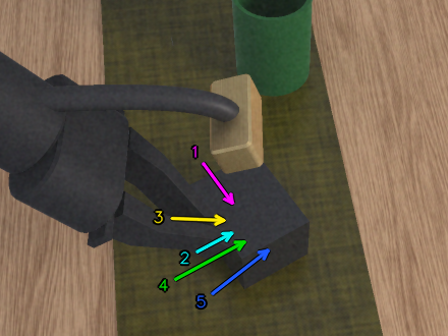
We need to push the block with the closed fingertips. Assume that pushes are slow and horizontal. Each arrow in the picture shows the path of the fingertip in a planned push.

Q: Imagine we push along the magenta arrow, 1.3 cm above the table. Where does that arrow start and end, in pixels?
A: From [203, 163] to [232, 203]

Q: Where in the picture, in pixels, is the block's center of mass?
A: [249, 220]

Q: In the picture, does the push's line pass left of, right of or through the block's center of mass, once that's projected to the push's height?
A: Through it

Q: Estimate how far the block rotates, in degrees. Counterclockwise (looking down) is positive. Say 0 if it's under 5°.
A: 0
